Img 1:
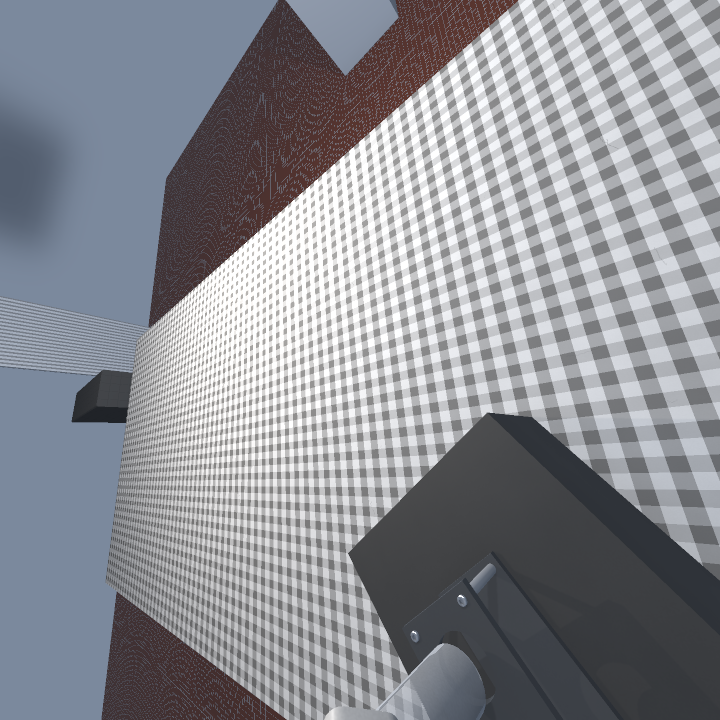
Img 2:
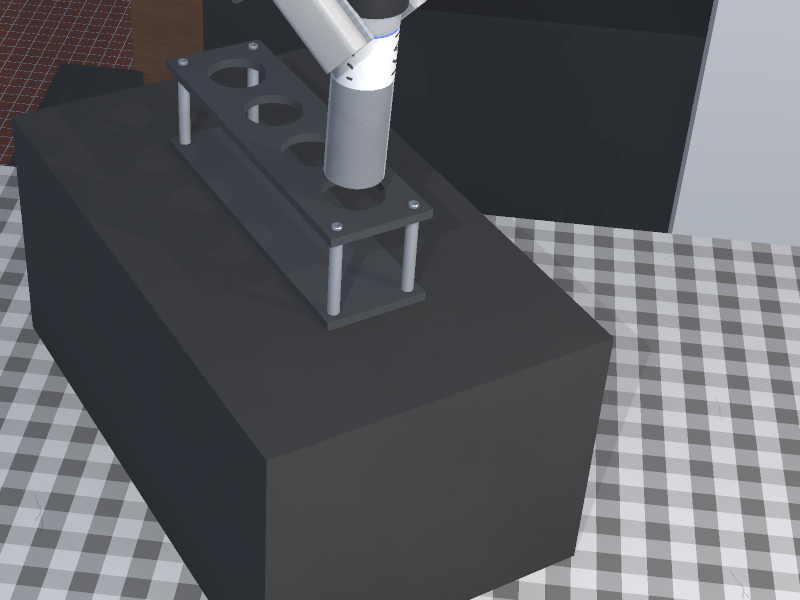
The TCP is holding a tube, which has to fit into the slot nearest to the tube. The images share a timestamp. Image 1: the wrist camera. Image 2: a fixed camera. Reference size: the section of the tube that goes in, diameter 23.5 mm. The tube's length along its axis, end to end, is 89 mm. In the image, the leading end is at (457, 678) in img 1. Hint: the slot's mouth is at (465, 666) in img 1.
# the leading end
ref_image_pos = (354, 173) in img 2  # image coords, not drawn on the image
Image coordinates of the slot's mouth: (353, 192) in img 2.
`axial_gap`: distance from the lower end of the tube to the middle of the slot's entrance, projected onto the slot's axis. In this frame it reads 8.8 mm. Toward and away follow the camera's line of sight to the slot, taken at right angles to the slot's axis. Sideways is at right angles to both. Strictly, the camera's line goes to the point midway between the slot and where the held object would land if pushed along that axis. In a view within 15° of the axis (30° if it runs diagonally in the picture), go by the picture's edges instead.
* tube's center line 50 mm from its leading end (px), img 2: (364, 59)
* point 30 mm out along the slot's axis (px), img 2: (357, 125)
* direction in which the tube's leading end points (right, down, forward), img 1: [0.67, 0.17, 0.72]
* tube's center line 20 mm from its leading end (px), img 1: (433, 711)
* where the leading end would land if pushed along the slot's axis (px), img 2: (353, 192)
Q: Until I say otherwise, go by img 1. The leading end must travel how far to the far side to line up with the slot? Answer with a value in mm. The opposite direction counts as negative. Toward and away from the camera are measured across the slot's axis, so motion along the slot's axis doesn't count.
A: 0.5
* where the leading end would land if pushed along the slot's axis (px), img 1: (465, 666)
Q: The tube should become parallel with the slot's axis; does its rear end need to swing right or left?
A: right
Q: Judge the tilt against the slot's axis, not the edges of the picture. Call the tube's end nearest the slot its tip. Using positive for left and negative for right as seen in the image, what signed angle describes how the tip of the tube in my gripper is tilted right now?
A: -2°
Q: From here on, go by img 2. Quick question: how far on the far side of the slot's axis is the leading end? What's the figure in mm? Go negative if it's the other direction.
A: -0.3
